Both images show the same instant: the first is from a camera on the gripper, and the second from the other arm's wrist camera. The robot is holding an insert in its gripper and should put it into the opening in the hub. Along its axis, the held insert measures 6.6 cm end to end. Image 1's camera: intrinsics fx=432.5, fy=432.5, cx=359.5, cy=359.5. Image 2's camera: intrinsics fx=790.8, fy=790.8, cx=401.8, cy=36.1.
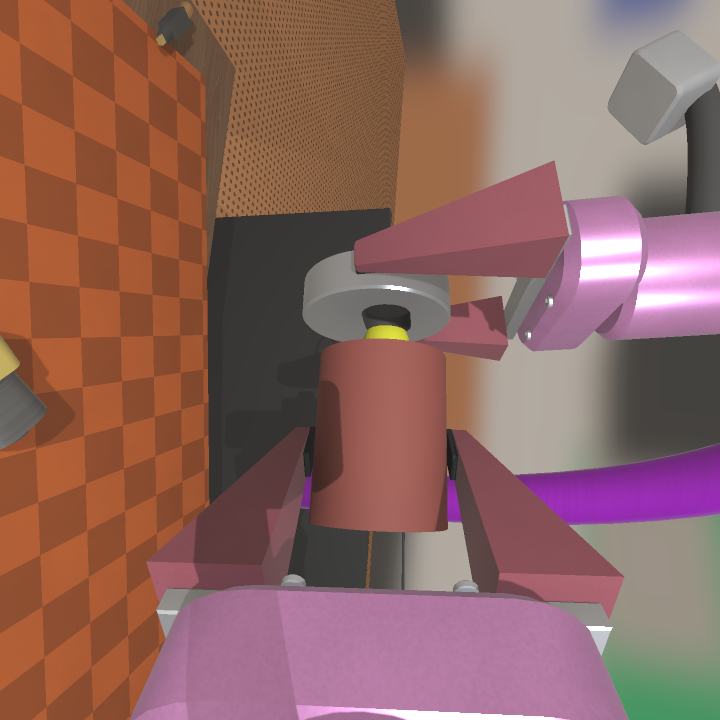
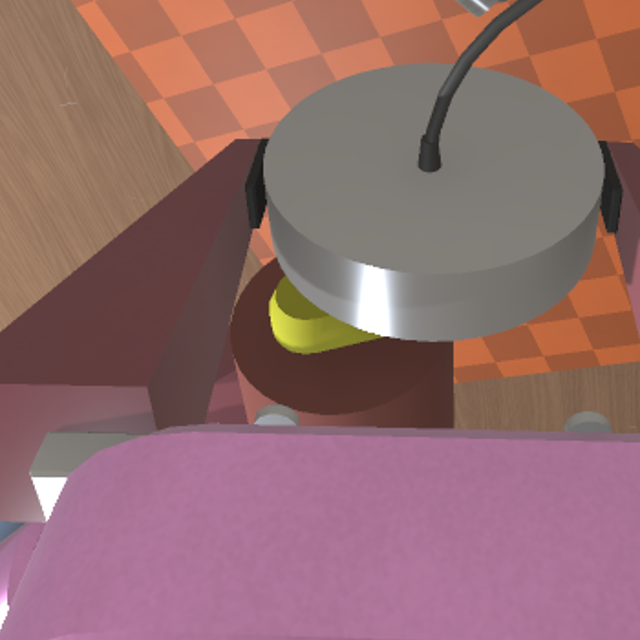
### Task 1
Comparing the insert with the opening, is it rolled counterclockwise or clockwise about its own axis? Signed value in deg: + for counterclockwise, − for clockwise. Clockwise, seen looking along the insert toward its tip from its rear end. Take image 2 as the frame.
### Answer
-16

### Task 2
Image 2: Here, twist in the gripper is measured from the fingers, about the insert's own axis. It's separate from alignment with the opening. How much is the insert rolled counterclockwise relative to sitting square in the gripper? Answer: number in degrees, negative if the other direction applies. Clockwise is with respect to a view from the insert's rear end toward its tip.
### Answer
-11

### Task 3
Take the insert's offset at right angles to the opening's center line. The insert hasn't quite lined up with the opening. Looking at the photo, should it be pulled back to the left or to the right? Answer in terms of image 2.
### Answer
It should be pulled back to the right.

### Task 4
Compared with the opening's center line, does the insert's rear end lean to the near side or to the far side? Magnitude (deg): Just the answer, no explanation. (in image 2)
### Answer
far side, 1°

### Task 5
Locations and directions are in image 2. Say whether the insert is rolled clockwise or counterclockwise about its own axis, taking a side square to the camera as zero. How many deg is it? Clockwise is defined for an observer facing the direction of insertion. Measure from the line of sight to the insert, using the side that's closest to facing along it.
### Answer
clockwise, 5°

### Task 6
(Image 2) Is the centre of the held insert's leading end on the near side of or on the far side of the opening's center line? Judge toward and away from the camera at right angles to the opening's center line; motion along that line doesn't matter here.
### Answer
far side

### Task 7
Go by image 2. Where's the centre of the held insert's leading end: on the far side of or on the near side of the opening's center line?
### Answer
far side
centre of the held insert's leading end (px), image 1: (383, 337)
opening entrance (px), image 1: (387, 320)
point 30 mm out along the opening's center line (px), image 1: (386, 388)
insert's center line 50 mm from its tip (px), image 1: (379, 473)
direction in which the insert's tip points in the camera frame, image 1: [0.04, -0.96, 0.28]
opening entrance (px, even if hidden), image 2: (429, 231)
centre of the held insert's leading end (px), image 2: (338, 284)
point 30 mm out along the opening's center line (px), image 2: (429, 338)
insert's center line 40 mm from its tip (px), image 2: (353, 408)
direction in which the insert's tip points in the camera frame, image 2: [-0.04, -0.86, -0.50]
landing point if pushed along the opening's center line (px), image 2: (334, 230)
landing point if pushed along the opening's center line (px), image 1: (383, 302)
